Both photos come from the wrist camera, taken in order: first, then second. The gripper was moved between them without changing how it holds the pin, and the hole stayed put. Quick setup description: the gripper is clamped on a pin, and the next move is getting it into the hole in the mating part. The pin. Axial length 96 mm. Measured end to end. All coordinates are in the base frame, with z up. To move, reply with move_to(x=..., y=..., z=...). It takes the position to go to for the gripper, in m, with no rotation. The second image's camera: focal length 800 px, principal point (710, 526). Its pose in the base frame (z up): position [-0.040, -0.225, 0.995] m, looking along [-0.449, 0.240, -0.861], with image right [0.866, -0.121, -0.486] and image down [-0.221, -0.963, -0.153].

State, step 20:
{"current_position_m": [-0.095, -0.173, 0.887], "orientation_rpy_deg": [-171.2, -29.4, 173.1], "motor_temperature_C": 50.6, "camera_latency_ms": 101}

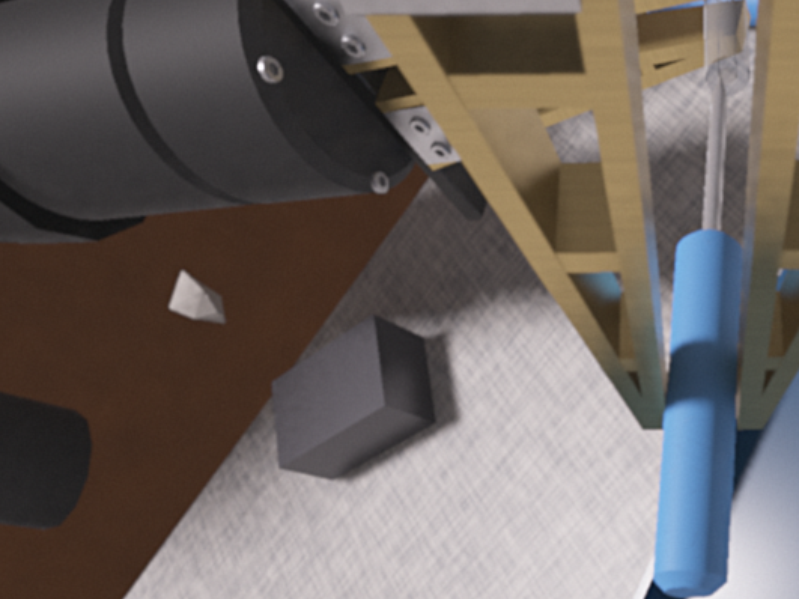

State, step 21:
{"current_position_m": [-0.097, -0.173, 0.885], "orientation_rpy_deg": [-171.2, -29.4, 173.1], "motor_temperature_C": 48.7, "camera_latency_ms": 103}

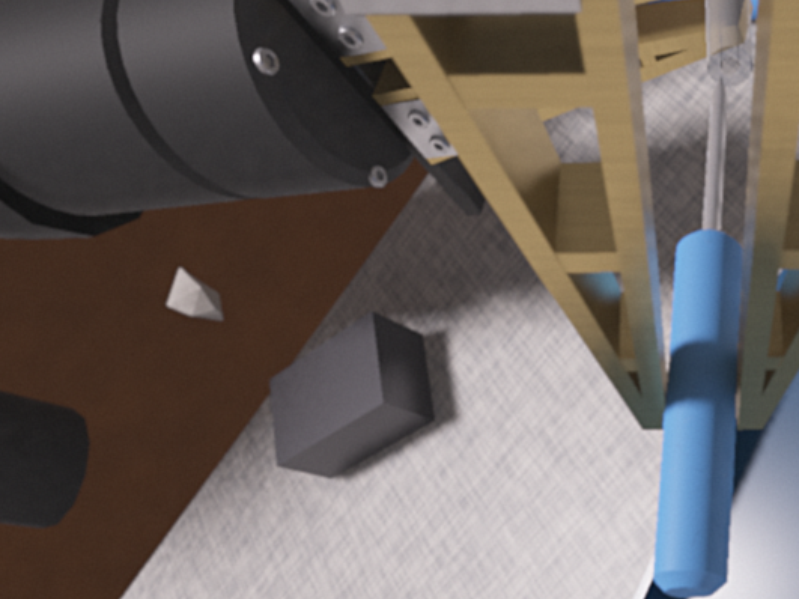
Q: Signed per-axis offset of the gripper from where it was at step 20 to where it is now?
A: [-0.002, 0.000, -0.002]

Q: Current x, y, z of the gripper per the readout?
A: [-0.097, -0.173, 0.885]
